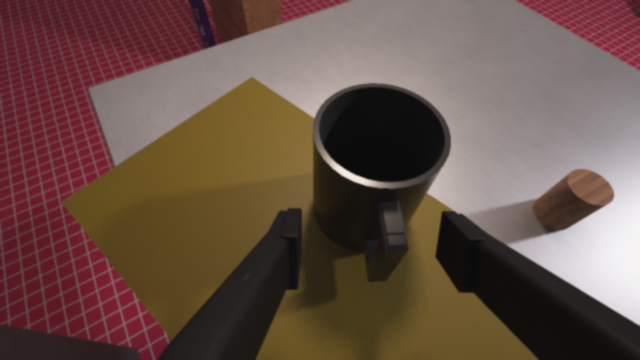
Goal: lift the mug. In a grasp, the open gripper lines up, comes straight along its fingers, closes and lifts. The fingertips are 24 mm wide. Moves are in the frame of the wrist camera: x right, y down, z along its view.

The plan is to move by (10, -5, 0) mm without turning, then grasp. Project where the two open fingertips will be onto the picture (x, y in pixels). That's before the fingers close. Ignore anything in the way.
(322, 222) and (458, 225)

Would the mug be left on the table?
No

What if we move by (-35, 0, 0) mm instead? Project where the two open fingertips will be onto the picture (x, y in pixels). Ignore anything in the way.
(232, 232) and (369, 234)

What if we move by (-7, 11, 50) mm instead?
(296, 235) and (399, 237)

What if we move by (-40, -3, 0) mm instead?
(224, 227) and (360, 229)

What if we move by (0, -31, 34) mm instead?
(305, 173) and (417, 175)
